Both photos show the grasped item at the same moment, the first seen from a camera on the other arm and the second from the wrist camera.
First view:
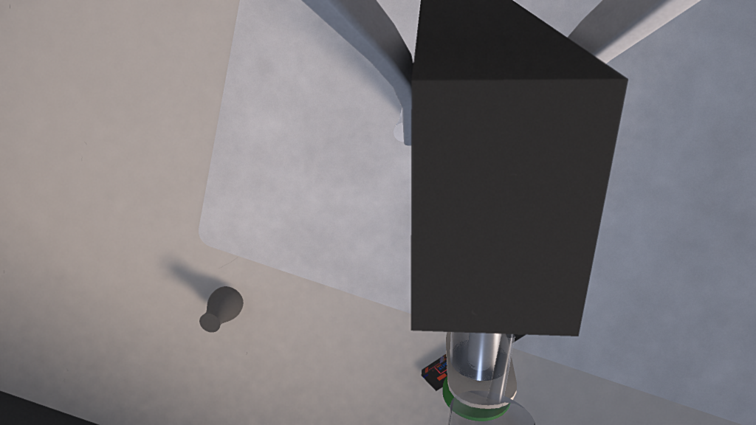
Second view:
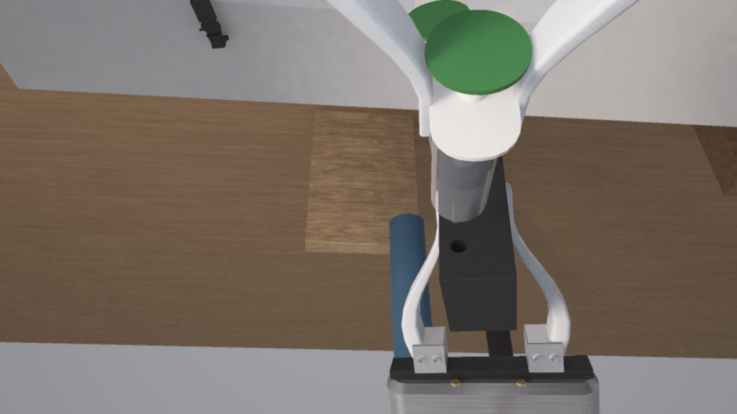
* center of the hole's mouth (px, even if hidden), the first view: (516,283)
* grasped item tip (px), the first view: (508,334)
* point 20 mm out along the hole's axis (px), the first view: (508,355)
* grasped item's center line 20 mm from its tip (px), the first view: (493,410)
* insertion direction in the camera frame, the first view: [-0.03, -0.89, -0.46]
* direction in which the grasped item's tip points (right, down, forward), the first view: [0.12, -0.96, -0.24]
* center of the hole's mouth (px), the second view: (458,245)
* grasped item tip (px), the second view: (455,219)
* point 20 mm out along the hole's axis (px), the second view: (454,216)
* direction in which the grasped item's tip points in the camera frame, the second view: [0.10, 0.43, 0.90]
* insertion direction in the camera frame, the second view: [0.22, 0.63, 0.75]
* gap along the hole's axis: 15.6 mm
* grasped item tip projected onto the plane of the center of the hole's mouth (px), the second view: (459,241)
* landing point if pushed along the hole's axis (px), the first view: (514,278)
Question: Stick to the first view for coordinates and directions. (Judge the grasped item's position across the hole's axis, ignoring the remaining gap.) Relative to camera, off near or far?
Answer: Far
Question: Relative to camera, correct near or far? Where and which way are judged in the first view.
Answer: Near
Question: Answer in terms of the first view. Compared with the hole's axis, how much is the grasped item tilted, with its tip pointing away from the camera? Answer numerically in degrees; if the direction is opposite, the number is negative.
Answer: 15
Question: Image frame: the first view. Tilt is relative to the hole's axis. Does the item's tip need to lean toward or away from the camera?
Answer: It needs to lean toward the camera.
